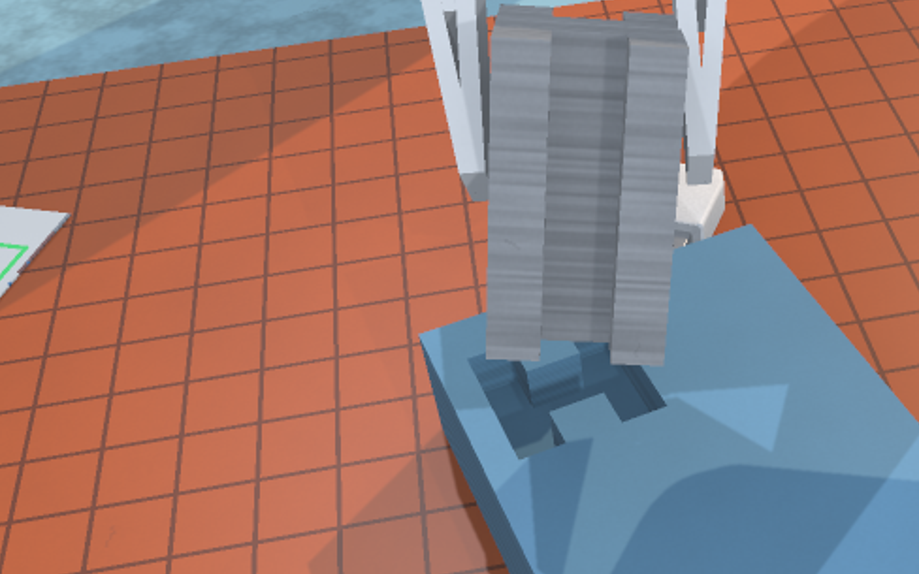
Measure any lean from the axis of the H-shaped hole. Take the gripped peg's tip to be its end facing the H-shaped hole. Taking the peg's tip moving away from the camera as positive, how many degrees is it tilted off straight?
-19°
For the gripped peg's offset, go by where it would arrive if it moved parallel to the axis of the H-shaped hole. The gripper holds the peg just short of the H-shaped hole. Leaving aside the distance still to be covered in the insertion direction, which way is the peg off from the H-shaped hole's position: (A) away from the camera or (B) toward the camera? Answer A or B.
B
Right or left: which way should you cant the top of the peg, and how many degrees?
Left, 10 degrees
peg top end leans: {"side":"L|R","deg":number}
{"side":"R","deg":10}
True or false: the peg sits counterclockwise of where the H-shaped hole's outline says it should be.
False.
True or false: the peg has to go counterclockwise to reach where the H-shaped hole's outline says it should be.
True.
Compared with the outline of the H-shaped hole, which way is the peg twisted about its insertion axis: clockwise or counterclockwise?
It's twisted clockwise.
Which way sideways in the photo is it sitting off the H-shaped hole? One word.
right
